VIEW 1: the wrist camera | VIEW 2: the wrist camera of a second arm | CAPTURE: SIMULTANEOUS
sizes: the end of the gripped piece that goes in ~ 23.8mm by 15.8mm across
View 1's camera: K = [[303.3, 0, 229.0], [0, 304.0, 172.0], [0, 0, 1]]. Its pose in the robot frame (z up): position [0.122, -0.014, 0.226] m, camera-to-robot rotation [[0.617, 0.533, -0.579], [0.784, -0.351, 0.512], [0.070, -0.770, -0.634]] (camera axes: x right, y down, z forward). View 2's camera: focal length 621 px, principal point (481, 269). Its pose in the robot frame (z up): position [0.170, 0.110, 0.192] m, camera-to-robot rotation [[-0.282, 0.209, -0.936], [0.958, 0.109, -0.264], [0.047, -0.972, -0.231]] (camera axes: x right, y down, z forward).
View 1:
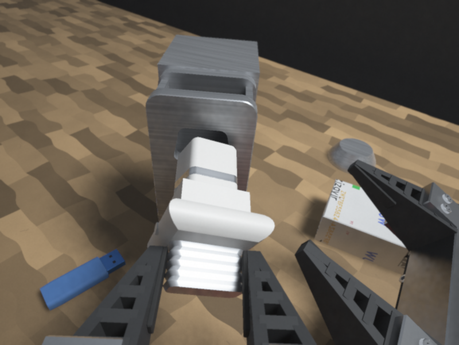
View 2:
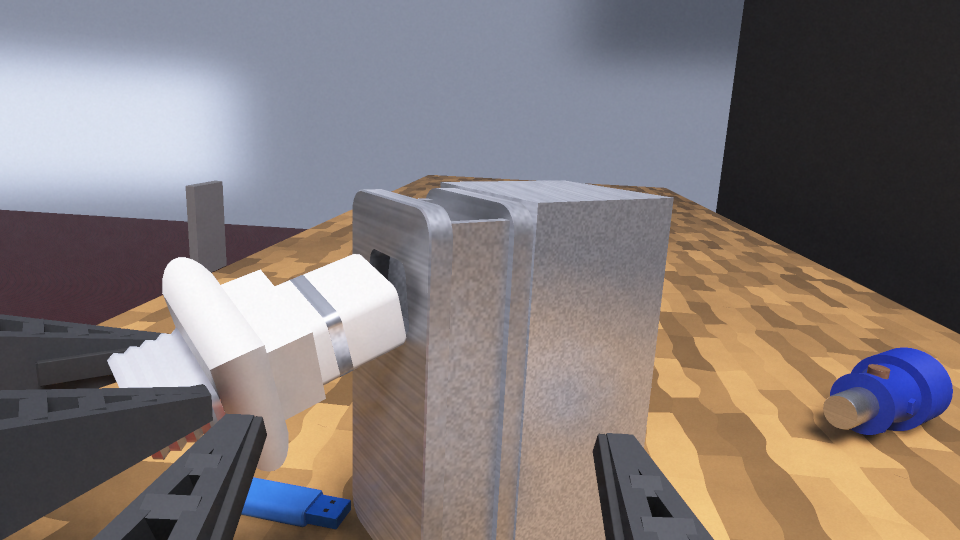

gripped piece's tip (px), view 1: (209, 152)
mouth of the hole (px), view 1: (202, 146)
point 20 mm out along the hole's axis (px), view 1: (196, 176)
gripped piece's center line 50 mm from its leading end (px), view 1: (205, 272)
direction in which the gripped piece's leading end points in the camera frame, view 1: [-0.01, -0.83, 0.56]
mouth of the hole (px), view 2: (386, 288)
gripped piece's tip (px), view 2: (378, 294)
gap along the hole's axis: 0.36 cm
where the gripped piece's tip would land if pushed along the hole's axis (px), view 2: (392, 292)
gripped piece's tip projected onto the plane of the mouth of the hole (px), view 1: (210, 147)

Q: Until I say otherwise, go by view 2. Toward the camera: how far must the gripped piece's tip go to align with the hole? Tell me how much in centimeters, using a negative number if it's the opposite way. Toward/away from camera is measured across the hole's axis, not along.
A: -0.32

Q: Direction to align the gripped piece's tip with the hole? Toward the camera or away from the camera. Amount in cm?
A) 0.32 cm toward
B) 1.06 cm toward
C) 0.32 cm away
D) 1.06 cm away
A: C

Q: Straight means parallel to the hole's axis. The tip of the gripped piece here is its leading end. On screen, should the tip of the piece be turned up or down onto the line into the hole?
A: down

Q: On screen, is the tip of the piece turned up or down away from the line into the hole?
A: up

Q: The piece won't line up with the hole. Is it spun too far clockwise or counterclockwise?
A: It's spun 19° too far clockwise.
